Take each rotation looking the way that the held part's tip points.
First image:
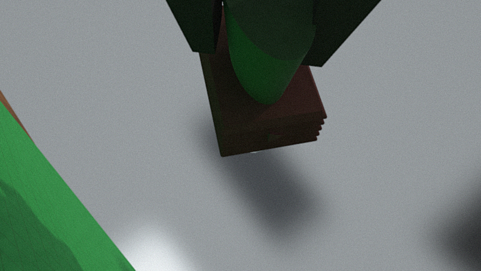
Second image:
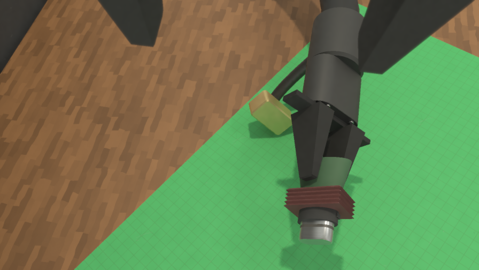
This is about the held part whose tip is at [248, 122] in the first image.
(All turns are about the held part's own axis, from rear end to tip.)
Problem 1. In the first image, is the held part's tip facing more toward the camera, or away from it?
away

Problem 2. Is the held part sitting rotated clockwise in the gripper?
no

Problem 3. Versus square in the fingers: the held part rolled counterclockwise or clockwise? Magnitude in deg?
19° counterclockwise
